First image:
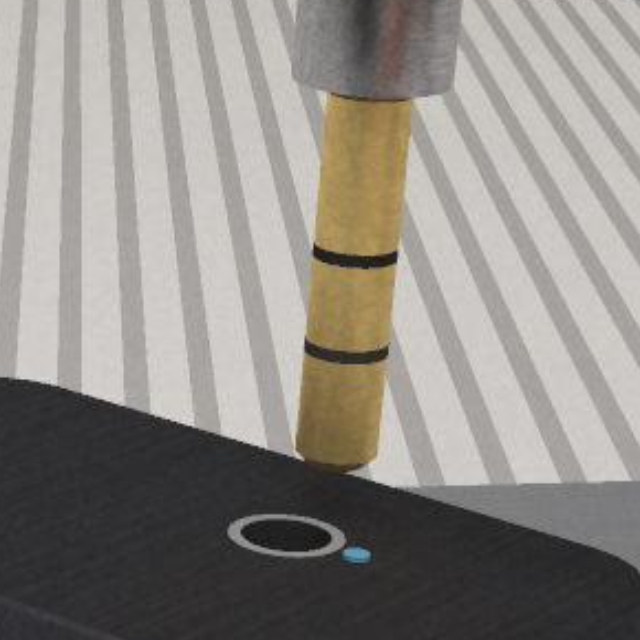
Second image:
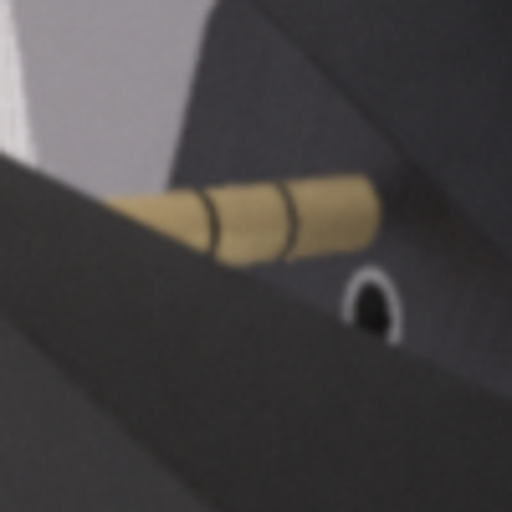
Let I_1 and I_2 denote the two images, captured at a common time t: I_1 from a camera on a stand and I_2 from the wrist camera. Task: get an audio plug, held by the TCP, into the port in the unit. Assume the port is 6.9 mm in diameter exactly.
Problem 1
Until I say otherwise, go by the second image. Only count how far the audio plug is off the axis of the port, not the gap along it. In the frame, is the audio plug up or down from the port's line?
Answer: It's up from the line in the frame.
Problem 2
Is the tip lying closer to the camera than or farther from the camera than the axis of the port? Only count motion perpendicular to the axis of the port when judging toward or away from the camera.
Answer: Closer
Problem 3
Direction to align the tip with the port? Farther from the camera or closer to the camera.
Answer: Farther
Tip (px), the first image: (335, 462)
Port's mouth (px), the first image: (286, 535)
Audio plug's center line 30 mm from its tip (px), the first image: (371, 80)
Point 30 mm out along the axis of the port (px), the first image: (321, 144)
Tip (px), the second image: (365, 210)
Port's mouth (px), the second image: (372, 317)
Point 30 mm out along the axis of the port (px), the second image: (69, 357)
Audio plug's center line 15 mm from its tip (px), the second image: (217, 227)
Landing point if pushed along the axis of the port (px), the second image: (389, 207)
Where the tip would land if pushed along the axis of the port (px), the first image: (331, 494)
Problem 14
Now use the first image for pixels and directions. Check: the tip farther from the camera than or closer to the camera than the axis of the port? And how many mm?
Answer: Farther, 9.9 mm
